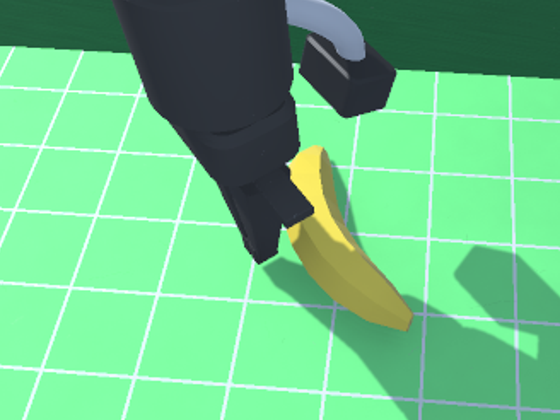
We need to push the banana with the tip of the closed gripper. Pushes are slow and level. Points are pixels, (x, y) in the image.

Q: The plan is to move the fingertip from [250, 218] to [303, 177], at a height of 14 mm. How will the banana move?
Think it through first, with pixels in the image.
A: In the image, it goes mostly right.
The center of mass is at [329, 234].
The push's line passes above the center of mass.
Pushing right, above the center of mass, turns it clockwise.
Answer: It slides, and turns clockwise by about 20° (seen from above).
